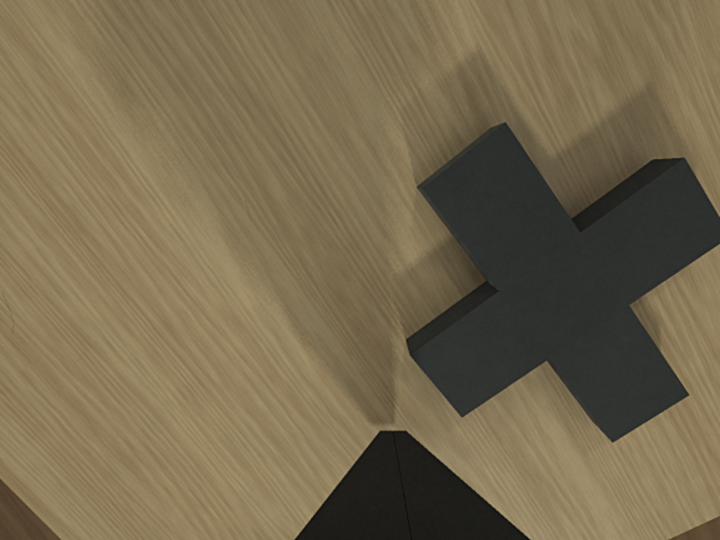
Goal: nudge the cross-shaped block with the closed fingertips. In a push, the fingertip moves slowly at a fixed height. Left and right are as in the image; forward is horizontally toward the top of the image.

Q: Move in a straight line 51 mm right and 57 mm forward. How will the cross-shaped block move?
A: It slides along with almost no turn.

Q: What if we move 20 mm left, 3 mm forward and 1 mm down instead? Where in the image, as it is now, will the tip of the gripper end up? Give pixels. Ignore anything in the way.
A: (333, 436)
